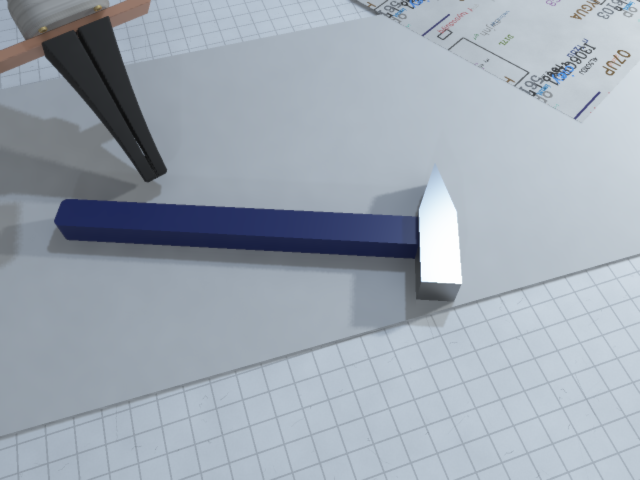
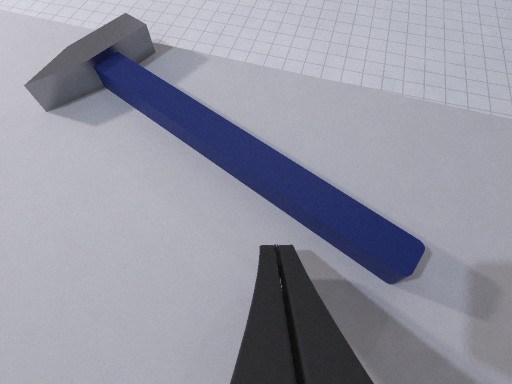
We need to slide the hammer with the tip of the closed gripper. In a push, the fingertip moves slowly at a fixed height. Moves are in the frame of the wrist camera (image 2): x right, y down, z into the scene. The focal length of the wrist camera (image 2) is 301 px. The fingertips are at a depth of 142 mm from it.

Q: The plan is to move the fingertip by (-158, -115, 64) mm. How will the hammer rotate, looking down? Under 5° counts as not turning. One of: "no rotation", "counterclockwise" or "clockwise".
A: clockwise
